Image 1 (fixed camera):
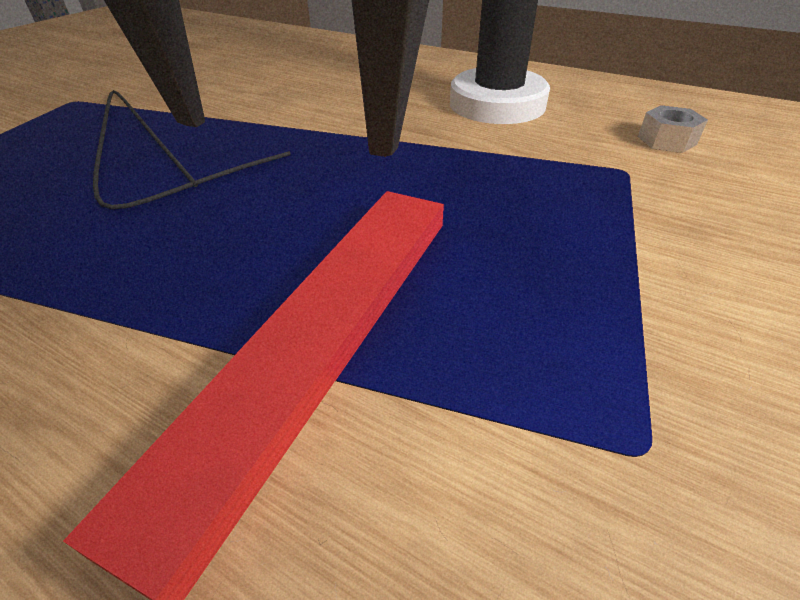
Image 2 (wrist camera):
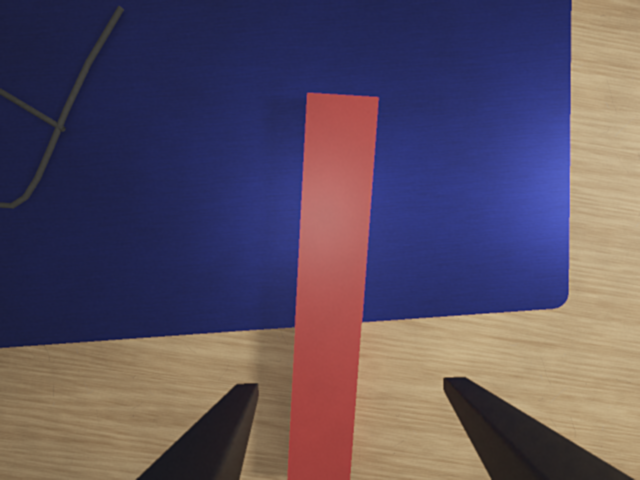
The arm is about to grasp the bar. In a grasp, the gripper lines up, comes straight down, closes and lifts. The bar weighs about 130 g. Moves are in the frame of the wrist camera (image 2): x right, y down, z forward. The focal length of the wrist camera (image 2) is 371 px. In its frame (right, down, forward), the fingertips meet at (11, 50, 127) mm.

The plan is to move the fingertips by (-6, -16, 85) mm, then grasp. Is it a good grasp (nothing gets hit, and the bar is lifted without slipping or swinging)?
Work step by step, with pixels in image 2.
Open fingertips: (273, 300) and (383, 297)
Their height above the table: 18 mm
Way in: clear.
Between the pads: nothing. They close 2 mm short of it.
Answer: No.

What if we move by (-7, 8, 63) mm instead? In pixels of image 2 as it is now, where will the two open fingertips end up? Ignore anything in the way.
(264, 355) and (387, 352)

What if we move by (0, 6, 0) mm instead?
(258, 408) and (443, 402)

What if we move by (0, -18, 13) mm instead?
(265, 326) and (432, 321)

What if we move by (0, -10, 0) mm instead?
(258, 359) and (443, 353)
